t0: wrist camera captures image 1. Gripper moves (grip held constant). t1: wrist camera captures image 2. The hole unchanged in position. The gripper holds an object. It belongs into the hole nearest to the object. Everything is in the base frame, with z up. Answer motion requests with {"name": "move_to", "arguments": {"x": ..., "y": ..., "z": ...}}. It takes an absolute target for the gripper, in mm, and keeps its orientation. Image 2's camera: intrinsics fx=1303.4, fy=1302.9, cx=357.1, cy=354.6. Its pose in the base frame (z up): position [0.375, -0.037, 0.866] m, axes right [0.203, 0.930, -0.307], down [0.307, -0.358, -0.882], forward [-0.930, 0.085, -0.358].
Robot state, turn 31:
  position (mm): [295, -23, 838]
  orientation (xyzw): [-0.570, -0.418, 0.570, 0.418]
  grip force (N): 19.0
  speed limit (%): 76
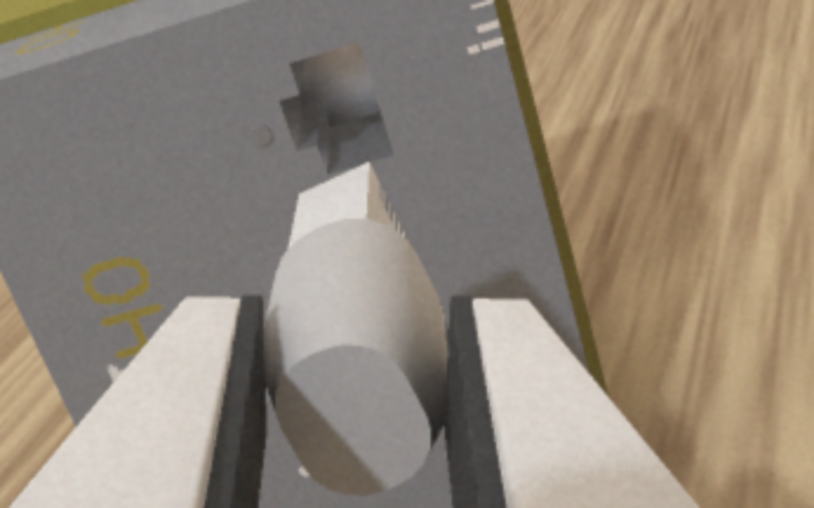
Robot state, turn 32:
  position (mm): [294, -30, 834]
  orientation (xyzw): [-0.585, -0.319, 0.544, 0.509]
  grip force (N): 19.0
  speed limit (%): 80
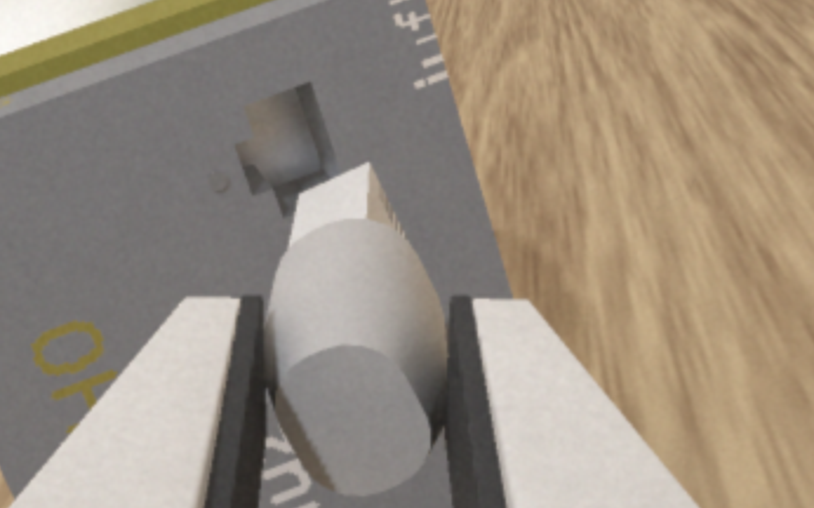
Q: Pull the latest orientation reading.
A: [-0.585, -0.319, 0.544, 0.509]

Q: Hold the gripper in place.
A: {"name": "move_to", "arguments": {"x": 294, "y": -30, "z": 834}}

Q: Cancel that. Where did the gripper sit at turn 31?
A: [295, -23, 838]

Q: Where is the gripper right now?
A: [294, -30, 834]
